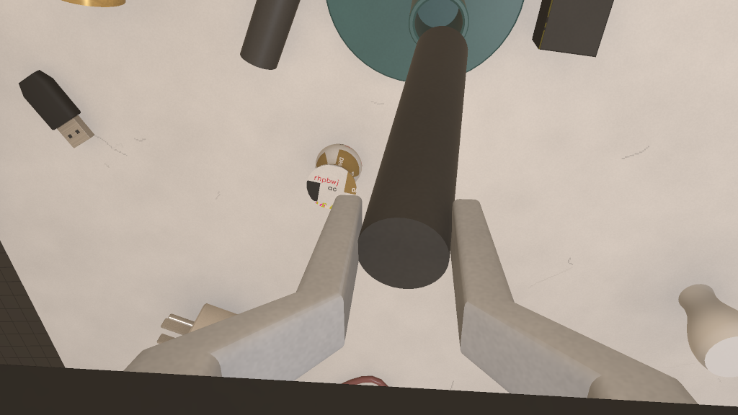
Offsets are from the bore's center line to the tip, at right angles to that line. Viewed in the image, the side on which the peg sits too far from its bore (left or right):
Right

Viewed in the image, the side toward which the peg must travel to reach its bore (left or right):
Left

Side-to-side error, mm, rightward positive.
1 mm

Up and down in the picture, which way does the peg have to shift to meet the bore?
Up

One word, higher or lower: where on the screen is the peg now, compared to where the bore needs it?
lower

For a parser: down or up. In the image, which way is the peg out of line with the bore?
down

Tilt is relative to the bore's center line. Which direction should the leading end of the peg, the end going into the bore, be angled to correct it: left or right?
left

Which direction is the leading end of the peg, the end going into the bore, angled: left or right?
right

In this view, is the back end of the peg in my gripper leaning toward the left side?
Yes

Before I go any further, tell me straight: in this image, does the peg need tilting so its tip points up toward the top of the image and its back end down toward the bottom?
No
